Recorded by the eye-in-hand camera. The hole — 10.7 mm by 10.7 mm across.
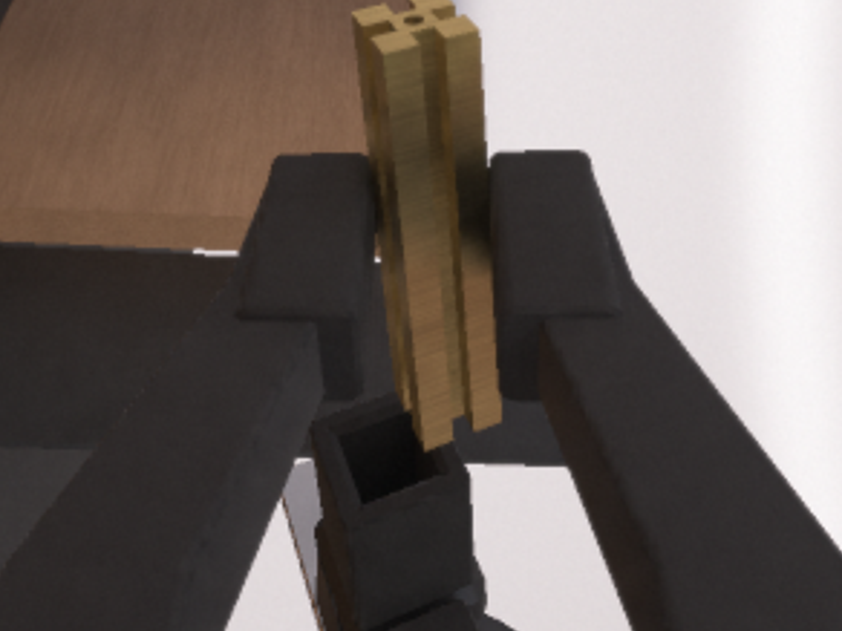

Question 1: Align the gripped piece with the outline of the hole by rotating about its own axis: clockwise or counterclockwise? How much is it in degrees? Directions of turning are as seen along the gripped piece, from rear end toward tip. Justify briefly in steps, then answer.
Across its tip, its midline runs from (409, 419) to (484, 390)
Matched to the hole, that would run from (409, 419) to (484, 390)
So it's rolled about 0°
Answer: 0°

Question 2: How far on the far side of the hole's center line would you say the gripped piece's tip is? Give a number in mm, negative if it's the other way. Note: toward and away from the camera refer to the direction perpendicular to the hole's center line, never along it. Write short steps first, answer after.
Tip at (447, 404), hole at (387, 449)
Gap along the axis ≈ 12.6 mm
Pushed straight in, it lands at (451, 472)
Its miss has a component of 28.4 px to the near side
Scale that way ≈ 6.93 px/mm
Offset = 28.4 / 6.93 = 4.1 mm
Answer: -4.1

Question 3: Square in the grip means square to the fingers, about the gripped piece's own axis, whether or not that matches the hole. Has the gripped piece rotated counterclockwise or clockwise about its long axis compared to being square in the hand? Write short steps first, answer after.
Across its tip, its midline runs from (409, 419) to (484, 390)
Square in the fingers, that would run from (406, 406) to (488, 403)
So it's rolled about 23° counterclockwise
Answer: counterclockwise

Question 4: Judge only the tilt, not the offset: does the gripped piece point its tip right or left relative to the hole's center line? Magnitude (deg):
right, 1°

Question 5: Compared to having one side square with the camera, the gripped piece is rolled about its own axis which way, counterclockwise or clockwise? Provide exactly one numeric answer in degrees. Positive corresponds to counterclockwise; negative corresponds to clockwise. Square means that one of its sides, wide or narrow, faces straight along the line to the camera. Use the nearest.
19
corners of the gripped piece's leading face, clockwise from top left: (395, 388), (468, 362), (502, 421), (424, 451)
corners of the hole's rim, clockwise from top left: (336, 431), (410, 404), (440, 469), (361, 499)
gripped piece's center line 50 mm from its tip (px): (415, 45)
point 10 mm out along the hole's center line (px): (382, 397)
